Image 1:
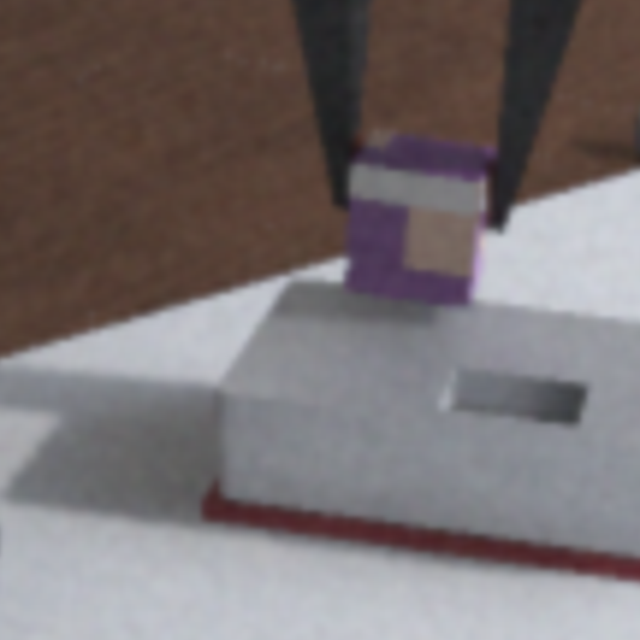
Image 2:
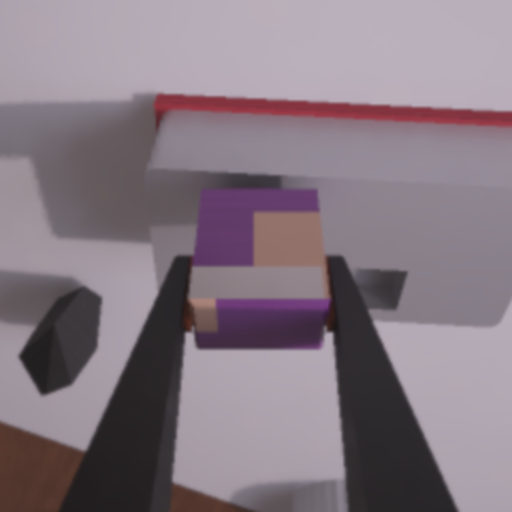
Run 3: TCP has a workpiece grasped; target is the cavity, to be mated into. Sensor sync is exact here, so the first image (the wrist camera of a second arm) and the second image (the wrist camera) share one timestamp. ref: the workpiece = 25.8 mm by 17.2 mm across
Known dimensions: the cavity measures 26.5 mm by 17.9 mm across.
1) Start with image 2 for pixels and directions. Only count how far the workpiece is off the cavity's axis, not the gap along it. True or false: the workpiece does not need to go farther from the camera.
False
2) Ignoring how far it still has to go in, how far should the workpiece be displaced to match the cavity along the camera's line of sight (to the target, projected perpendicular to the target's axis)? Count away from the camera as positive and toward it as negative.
+36.6 mm
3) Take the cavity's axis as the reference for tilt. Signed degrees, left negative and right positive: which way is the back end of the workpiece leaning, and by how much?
+2°
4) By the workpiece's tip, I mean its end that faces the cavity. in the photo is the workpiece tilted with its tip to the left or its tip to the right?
left
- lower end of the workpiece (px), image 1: (414,284)
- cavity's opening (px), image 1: (515,395)
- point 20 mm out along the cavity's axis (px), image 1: (522,300)
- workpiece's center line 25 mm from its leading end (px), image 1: (423,172)
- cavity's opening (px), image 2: (354,288)
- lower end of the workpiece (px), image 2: (259,211)
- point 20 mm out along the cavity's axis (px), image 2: (361,359)
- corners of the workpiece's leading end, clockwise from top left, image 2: (206,188), (312,188), (308,232), (209,232)
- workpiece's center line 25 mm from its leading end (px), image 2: (259,309)
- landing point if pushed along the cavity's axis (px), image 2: (260,196)
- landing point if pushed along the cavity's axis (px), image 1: (413,306)
